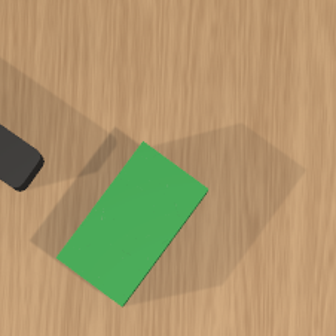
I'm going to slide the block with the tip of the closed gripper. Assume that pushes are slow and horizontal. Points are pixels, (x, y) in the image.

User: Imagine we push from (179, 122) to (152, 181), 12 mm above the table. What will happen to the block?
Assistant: It slides along with almost no turn.

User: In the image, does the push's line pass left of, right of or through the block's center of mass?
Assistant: Through it

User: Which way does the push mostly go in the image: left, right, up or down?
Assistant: down
